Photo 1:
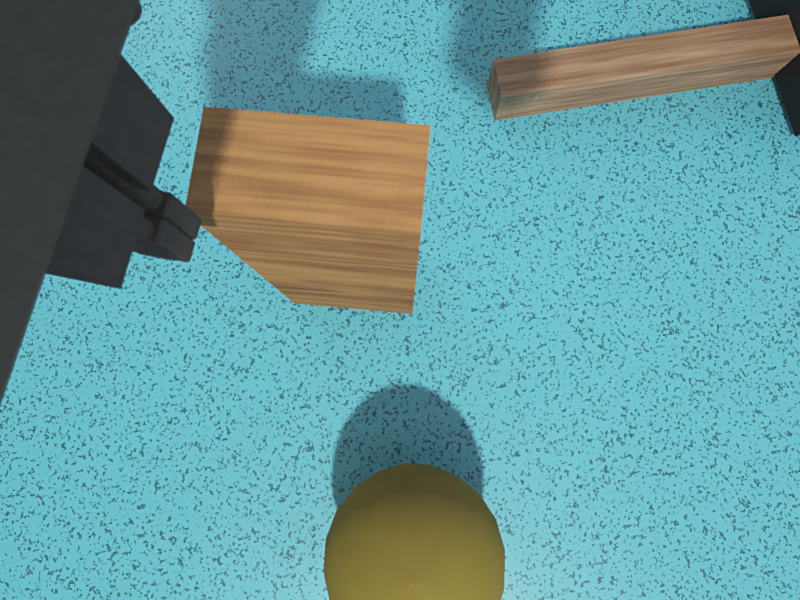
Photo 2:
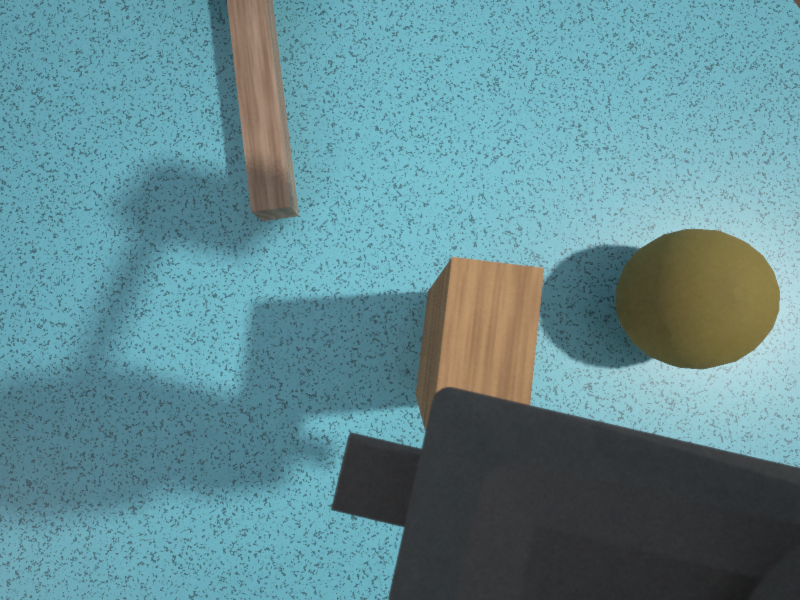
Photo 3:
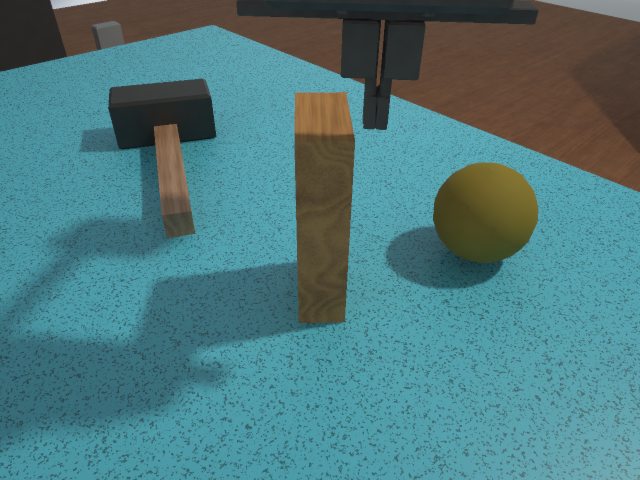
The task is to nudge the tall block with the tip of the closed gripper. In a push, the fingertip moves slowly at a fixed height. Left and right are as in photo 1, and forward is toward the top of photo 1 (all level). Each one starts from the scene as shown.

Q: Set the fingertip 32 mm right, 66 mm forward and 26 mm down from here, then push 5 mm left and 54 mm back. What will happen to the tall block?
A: It starts to tip over.

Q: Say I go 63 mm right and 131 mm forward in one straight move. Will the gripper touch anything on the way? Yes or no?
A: No

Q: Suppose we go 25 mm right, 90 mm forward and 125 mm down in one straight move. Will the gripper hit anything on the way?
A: Yes

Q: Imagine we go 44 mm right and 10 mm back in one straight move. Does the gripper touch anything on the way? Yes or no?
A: No

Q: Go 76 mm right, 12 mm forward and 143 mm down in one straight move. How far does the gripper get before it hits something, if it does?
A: About 24 mm

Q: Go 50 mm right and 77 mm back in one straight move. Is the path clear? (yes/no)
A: yes
